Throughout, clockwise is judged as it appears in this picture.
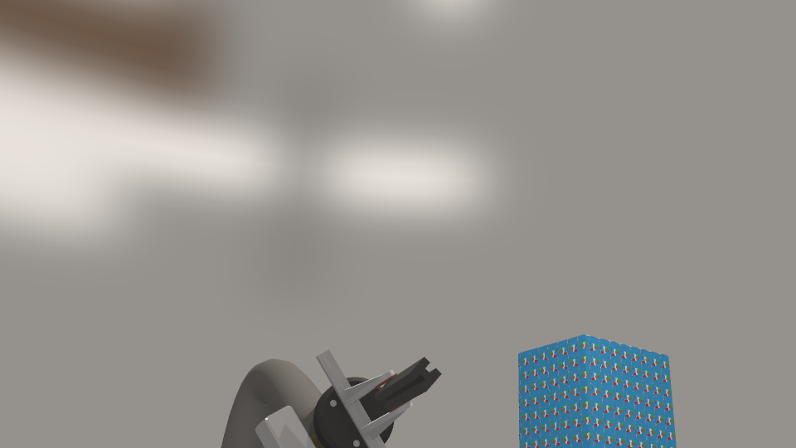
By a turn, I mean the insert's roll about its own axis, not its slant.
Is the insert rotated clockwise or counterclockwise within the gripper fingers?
Counterclockwise
